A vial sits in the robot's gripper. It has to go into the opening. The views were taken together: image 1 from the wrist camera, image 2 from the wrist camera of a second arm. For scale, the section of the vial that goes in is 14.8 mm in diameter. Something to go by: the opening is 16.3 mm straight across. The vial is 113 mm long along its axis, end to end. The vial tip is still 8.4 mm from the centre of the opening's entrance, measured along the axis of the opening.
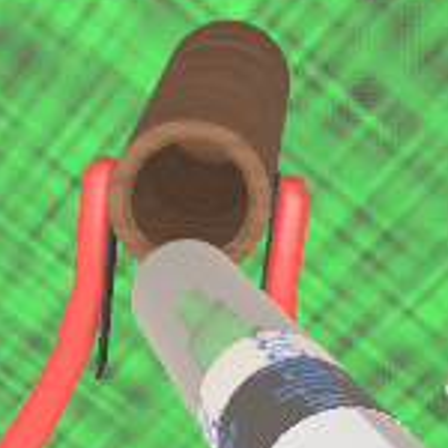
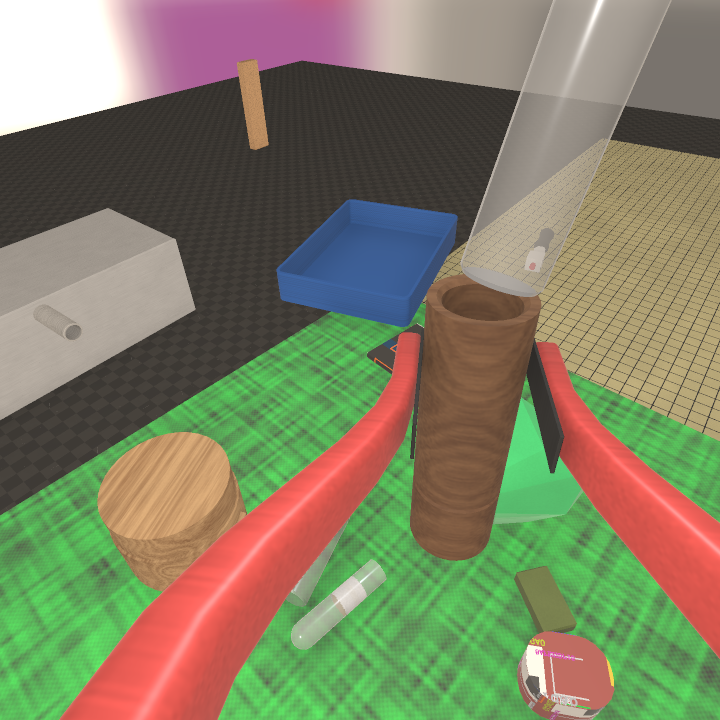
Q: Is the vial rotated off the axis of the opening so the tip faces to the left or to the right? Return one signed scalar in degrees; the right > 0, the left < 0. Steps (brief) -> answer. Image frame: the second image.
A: Tip at [499, 281]
30 mm back along its center line: [574, 91]
If it were straight, that would be at [531, 85]
The difference has a component of 46.3 px to the right
At about 7.34 px/mm, that's 46.3 / 7.34 = 6.3 mm
Its tail end leans asin(6.3 / 30) = 12° that way, so its tip points to the left
Final answer: -12

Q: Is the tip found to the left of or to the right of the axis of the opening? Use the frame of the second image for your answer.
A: Right

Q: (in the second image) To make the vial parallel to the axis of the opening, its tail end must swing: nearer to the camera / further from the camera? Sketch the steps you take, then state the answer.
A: If it were straight, the vial would be seen about 65° from end-on
It's seen about 77° from end-on
Its tail end leans 77 - 65 = 12° further from the camera, so its tip points nearer to the camera
Final answer: Nearer

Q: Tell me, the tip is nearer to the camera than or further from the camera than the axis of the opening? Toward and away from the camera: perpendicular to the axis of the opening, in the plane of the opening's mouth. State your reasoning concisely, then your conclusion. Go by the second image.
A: The second image: tip at [499, 281], opening at [482, 297]
The first image: tip at [184, 293], opening at [188, 202]
Let g be the gap along the axis, d the offset away from the second image's camera, and s the offset to the right in the second image
s ≈ 2.4 mm
In the second image it looks 3.1 mm out along the axis: 0.89 g + 0.45 d - 0.01 s = 3.1
In the first image it looks 11.5 mm out along the axis: 0.3 g - 0.95 d - 0.07 s = 11.5
Solving: g = 8.4 mm, d = -9.6 mm
Final answer: Nearer

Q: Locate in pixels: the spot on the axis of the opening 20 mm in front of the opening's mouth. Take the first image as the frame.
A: [173, 249]

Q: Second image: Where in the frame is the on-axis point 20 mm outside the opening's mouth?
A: [497, 197]

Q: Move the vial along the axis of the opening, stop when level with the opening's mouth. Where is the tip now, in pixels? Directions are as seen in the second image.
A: [492, 323]

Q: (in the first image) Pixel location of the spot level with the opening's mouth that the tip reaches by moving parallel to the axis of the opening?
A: [189, 272]
